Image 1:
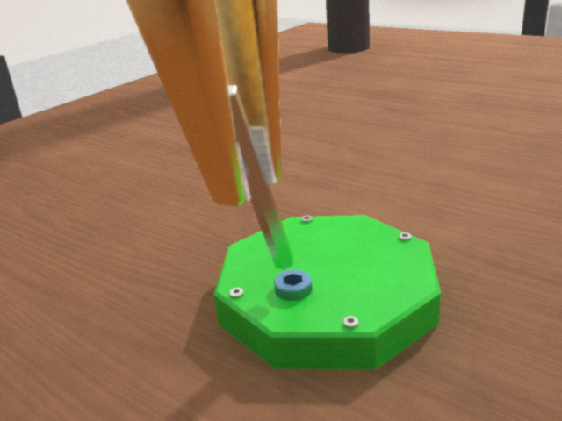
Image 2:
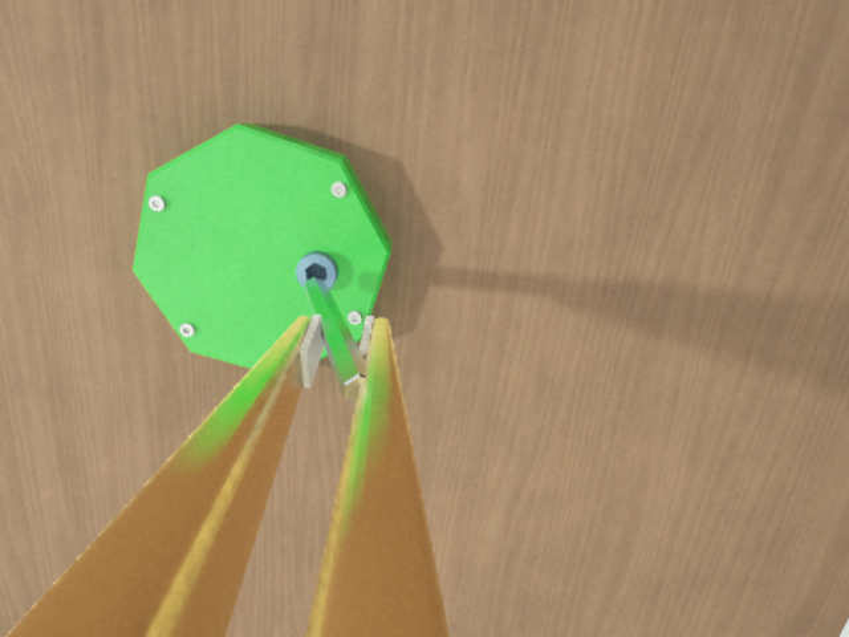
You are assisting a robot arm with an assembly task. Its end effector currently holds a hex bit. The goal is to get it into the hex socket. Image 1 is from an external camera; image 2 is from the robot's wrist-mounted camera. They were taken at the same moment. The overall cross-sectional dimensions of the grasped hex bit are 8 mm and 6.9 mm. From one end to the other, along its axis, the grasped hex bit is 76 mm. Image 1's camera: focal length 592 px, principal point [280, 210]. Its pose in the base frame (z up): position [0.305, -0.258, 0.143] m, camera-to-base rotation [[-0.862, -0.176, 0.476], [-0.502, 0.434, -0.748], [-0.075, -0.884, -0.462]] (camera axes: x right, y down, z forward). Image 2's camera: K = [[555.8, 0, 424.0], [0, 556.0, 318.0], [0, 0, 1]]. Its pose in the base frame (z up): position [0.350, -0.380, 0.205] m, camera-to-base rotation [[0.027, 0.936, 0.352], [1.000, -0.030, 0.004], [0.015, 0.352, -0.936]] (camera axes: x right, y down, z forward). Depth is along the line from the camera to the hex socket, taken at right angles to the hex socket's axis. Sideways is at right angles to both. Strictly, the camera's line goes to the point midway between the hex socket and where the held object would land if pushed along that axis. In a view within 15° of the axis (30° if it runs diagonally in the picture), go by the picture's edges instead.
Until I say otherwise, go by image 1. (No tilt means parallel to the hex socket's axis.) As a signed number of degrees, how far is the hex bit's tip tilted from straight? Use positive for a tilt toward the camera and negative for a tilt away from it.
-14°

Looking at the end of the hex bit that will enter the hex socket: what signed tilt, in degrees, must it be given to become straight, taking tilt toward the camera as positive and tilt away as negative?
14°

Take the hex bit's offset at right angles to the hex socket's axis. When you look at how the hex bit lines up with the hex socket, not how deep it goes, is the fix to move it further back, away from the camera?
No

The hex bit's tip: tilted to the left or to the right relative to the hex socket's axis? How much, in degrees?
10° right

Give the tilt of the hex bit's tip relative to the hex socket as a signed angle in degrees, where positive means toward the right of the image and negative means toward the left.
+10°
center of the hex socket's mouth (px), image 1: [292, 279]
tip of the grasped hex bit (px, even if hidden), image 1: [284, 263]
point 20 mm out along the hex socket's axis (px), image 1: [289, 233]
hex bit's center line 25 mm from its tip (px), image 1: [267, 215]
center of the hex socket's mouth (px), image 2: [316, 274]
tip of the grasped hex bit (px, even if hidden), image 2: [314, 287]
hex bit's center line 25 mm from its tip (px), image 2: [325, 312]
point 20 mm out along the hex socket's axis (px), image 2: [305, 291]
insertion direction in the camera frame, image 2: [-0.01, -0.35, 0.94]
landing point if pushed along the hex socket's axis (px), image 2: [318, 281]
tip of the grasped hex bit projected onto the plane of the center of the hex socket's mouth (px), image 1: [286, 278]
